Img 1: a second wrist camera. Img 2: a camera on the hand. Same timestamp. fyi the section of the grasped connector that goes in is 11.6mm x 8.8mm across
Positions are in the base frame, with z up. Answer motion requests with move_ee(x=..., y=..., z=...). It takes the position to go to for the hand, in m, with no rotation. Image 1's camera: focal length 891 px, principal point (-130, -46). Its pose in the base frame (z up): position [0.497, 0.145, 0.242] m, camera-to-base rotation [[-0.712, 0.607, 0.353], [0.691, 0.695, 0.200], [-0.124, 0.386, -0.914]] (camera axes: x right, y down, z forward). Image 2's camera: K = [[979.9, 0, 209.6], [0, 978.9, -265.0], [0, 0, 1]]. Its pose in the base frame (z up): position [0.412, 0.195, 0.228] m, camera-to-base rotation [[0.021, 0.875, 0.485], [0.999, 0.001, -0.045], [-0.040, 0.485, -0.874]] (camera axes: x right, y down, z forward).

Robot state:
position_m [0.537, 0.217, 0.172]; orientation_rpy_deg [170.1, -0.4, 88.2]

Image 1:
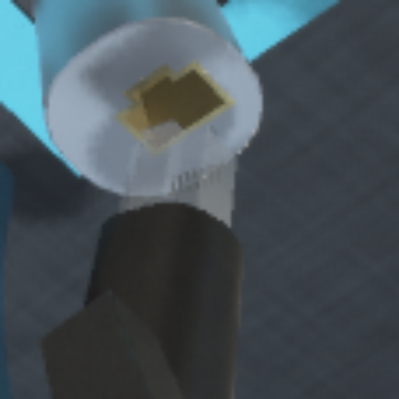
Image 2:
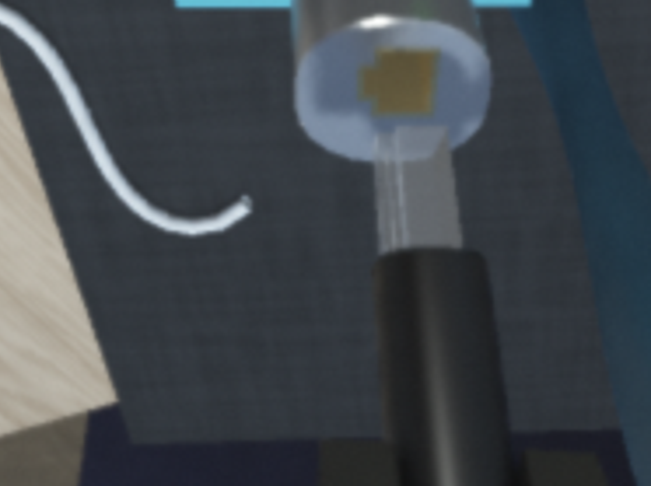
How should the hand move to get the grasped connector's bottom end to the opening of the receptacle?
move_ee(x=0.536, y=0.217, z=0.163)
